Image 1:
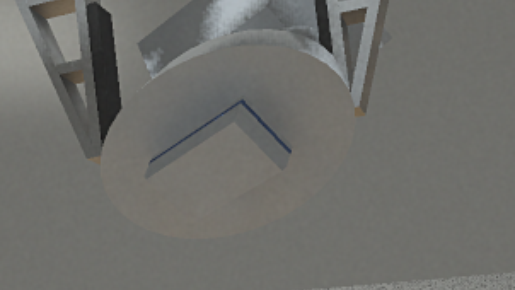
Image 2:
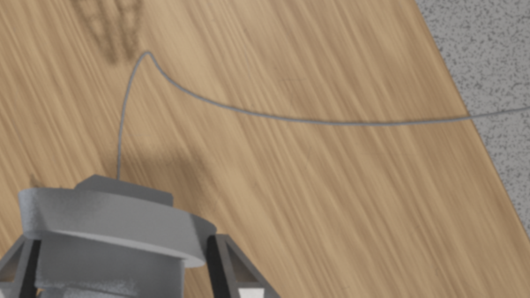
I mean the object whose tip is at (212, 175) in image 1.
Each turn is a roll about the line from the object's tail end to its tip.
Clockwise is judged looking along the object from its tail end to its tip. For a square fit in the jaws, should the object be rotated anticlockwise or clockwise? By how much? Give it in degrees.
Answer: anticlockwise, 25.8°
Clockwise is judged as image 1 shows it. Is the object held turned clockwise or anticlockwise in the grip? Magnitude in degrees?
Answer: anticlockwise, 25.8°
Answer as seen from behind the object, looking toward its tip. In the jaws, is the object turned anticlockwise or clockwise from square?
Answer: clockwise
